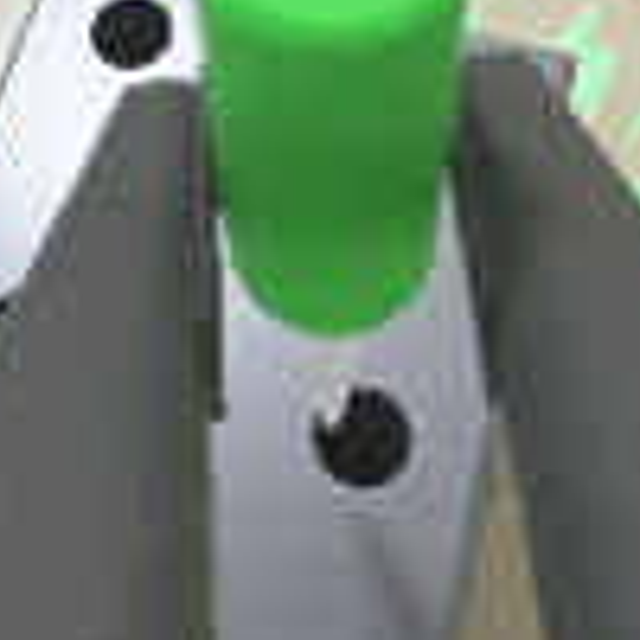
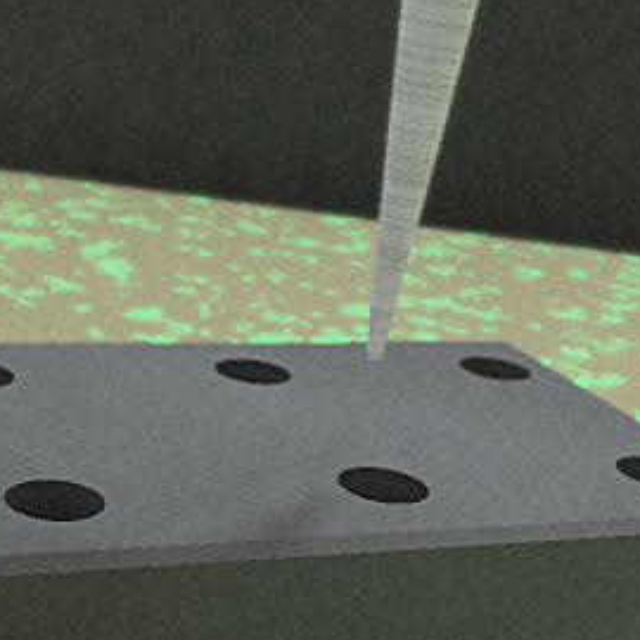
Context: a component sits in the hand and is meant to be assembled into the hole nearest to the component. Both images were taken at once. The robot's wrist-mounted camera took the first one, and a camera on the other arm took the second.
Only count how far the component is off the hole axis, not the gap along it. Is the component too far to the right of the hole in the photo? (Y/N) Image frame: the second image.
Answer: N

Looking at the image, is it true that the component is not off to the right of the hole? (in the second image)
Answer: Yes

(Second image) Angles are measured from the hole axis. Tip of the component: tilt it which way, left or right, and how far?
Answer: 2° to the right

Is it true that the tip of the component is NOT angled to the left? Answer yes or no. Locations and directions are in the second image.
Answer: no
